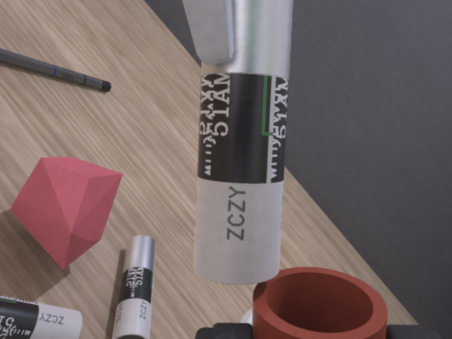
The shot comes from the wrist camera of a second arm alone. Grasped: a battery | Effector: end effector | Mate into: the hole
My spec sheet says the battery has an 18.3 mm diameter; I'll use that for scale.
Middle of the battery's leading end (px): [236, 268]
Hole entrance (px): [318, 298]
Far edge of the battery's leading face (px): [240, 254]
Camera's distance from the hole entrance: 8.2 cm
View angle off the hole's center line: 59 degrees
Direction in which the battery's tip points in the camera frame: [-0.05, 1.00, 0.06]
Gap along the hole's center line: 0.0032 m
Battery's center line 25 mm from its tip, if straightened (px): [237, 154]
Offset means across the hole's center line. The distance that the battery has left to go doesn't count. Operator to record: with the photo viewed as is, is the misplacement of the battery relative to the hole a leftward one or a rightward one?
Leftward
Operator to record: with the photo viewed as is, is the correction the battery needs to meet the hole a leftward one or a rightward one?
Rightward
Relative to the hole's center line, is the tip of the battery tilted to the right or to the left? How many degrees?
1 degree left
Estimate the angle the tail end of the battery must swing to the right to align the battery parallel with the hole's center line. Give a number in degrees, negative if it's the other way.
-1
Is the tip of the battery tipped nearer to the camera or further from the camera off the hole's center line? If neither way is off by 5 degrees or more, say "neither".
Nearer
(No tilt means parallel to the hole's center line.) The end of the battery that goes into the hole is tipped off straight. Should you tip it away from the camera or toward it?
away
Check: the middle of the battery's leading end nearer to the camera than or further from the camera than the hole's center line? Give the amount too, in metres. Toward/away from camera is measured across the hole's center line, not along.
0.0043 m further
